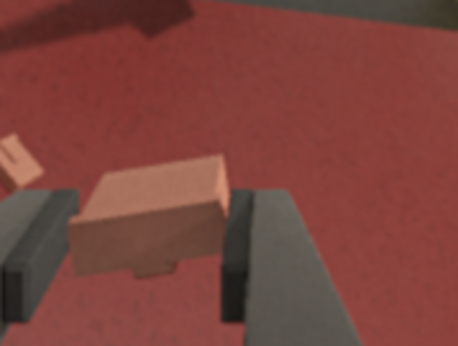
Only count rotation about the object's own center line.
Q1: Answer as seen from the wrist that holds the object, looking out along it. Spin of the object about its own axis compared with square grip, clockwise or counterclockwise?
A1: Counterclockwise
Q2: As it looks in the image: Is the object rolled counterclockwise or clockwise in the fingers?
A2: Counterclockwise
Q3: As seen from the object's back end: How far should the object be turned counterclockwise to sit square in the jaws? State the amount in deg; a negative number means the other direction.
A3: -9.1
